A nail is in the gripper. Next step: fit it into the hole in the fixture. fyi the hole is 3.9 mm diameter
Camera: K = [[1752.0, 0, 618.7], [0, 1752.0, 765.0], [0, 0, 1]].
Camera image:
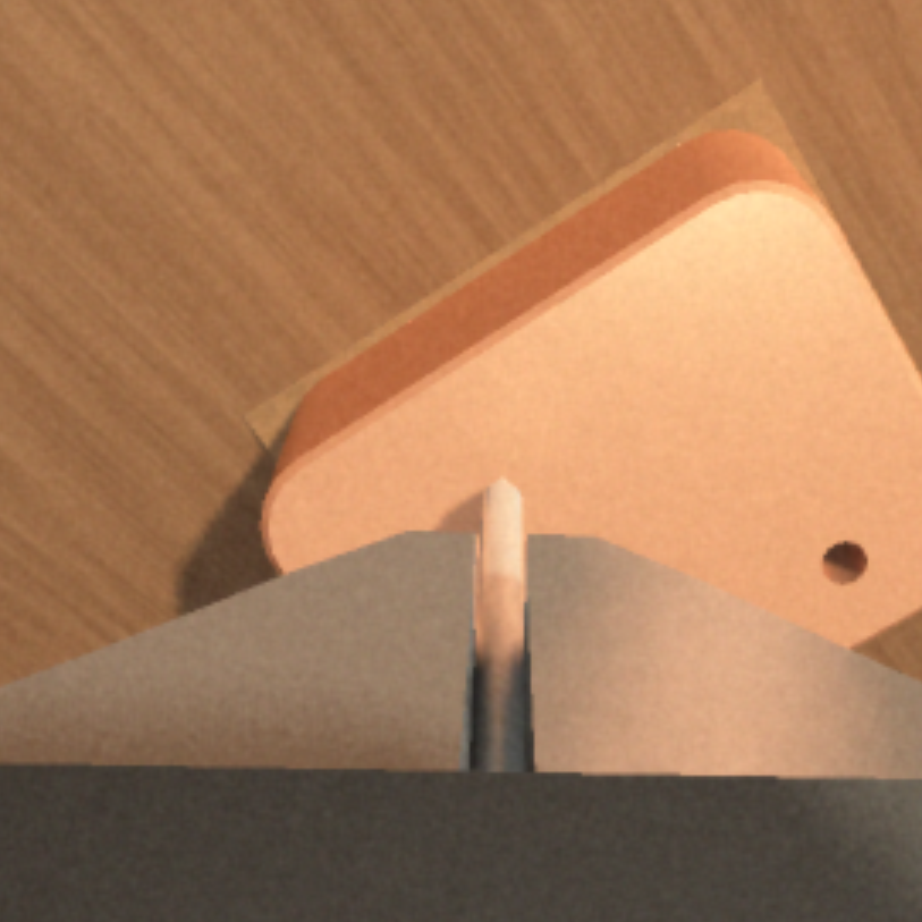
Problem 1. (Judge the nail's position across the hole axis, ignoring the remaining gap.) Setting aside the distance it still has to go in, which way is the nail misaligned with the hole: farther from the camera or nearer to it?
Nearer
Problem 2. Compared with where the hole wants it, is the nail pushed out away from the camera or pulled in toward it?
Pulled in
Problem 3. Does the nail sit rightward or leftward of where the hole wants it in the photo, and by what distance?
Leftward, 26.2 mm
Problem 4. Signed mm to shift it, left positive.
-26.2 mm
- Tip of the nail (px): (502, 480)
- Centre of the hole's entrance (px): (844, 563)
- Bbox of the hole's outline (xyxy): [821, 541, 867, 584]
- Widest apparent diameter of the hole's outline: 47 px
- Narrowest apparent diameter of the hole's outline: 42 px
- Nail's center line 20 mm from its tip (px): (500, 577)
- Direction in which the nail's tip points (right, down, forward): [-0.05, -0.49, 0.87]
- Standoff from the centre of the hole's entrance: 0.25 cm
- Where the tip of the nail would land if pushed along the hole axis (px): (502, 469)
